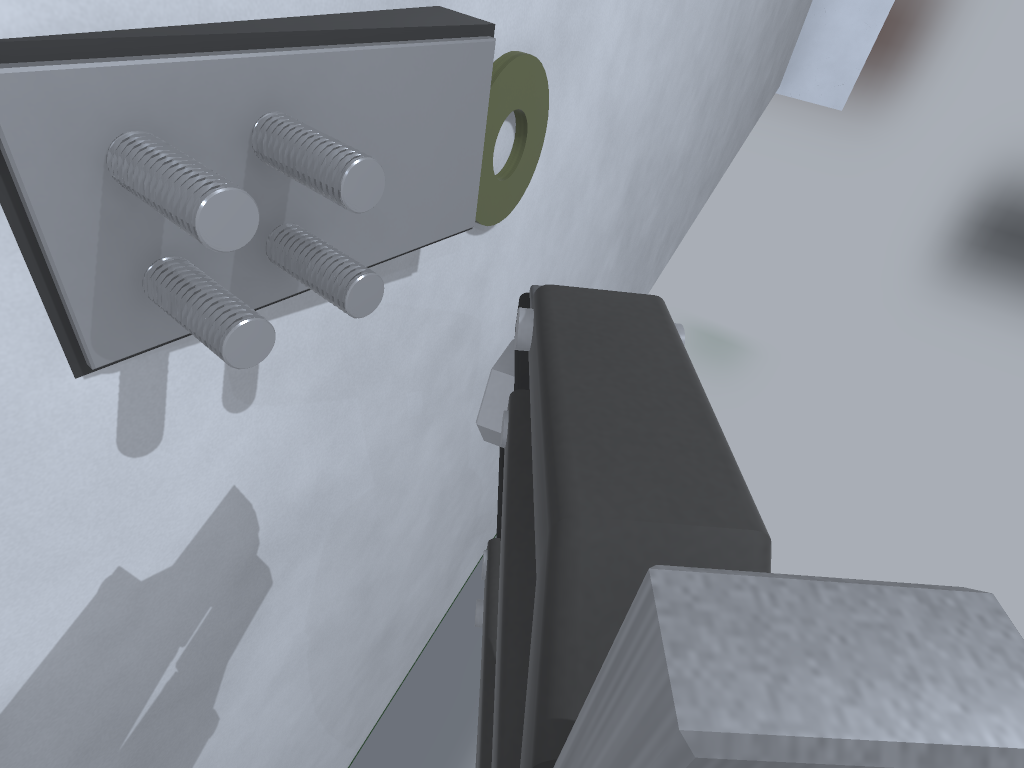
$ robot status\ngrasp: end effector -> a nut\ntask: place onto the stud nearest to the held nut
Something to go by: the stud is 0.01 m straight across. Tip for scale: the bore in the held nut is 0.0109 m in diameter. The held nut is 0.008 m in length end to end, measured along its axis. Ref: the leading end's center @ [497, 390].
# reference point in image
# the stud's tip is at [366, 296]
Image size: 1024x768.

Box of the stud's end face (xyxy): [346, 273, 385, 318]
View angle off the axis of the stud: 49°
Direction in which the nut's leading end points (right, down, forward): [-0.92, -0.32, 0.21]
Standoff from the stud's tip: 34.2 mm
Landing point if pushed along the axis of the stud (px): [364, 303]
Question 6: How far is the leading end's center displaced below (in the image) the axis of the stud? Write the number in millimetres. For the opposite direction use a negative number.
+1.3
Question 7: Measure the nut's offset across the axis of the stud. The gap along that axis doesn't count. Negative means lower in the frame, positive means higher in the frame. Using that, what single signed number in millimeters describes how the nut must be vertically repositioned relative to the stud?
+1.3 mm
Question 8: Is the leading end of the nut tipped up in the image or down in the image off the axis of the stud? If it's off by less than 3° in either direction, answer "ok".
Down
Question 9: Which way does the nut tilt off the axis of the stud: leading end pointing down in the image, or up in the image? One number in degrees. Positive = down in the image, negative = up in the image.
+13
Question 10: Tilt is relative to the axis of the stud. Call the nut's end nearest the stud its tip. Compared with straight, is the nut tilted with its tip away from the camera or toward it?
It's tilted with its tip toward the camera.
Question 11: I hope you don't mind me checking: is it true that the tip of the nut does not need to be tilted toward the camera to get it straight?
Yes
